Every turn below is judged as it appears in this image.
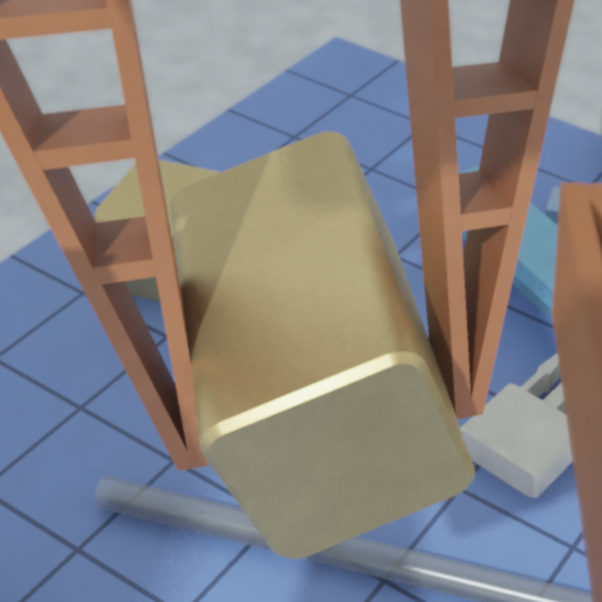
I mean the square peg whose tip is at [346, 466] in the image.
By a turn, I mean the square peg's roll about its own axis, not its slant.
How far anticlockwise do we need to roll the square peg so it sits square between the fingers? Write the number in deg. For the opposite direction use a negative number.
-18

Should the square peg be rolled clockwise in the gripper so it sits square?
yes

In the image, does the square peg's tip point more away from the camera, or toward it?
toward
